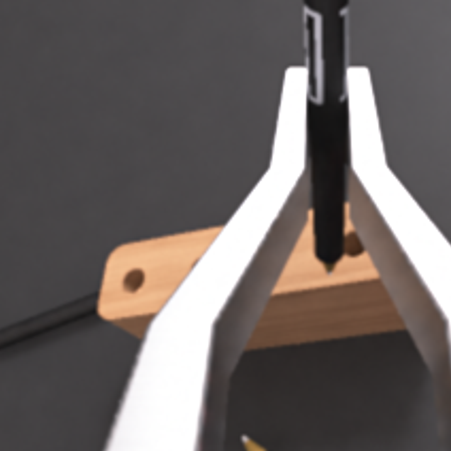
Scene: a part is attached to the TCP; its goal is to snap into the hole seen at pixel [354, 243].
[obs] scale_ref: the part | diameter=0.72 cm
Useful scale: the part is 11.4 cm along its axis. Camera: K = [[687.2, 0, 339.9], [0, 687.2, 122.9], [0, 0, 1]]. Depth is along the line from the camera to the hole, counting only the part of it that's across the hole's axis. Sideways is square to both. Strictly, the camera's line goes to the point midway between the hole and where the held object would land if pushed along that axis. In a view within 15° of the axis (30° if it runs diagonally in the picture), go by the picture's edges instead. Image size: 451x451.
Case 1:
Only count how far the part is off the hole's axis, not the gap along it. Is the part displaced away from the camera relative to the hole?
No
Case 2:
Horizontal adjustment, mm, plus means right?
10.0 mm
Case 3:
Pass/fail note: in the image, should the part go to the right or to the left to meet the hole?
To the right
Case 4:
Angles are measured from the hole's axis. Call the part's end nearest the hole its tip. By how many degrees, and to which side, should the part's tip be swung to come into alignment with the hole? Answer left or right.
21 degrees, right
